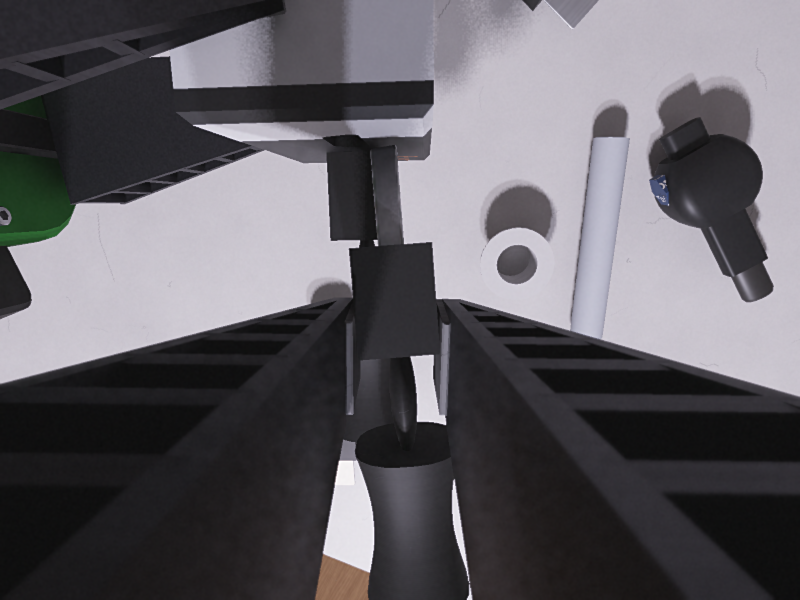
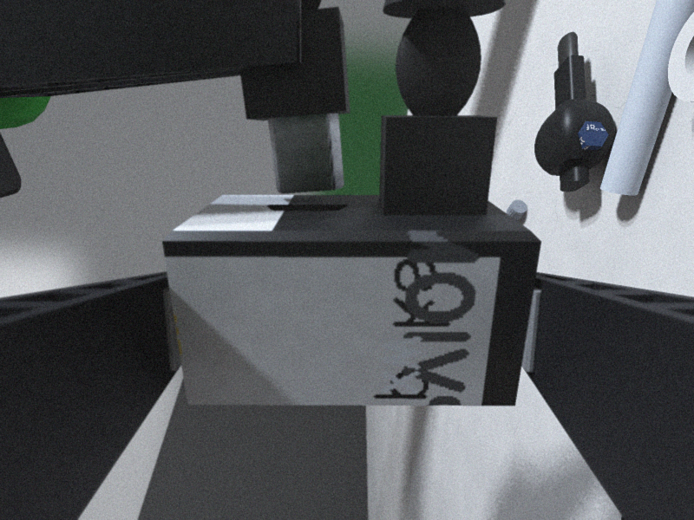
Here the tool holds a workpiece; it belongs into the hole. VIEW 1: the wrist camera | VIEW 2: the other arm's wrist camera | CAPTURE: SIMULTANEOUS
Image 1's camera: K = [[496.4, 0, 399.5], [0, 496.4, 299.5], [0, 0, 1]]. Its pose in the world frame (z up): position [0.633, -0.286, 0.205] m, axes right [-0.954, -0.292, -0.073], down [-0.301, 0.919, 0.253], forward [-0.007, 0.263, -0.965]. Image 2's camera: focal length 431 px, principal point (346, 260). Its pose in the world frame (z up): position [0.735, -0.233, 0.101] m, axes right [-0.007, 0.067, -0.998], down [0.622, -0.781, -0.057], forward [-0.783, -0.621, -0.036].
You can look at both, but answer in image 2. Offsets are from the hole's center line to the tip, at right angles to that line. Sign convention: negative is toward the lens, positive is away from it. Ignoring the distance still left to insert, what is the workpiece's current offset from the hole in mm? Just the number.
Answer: 7.1
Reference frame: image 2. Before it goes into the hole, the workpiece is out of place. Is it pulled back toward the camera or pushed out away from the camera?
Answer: Pushed out
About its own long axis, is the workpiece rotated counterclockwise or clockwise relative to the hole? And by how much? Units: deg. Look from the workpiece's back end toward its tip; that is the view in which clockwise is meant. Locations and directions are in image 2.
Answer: 3° clockwise
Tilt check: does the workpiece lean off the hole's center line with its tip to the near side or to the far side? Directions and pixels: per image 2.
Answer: near side
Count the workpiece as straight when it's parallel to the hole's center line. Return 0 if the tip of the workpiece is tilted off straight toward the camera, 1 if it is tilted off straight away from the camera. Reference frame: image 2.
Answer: 0
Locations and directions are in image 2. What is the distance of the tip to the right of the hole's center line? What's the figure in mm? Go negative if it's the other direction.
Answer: 0.7
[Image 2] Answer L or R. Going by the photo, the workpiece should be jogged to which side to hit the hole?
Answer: L
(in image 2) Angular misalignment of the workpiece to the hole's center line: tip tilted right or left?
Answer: right
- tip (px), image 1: (384, 154)
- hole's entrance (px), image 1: (346, 141)
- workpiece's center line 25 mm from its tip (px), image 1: (394, 285)
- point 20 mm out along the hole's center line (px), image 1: (350, 247)
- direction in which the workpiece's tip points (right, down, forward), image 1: [-0.08, -0.99, -0.11]
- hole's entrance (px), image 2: (306, 207)
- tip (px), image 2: (309, 190)
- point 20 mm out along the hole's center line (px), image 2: (303, 115)
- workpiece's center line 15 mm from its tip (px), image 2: (302, 125)
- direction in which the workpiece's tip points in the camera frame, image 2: [0.08, 0.96, 0.28]
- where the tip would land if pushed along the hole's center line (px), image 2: (309, 200)
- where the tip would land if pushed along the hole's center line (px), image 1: (384, 140)
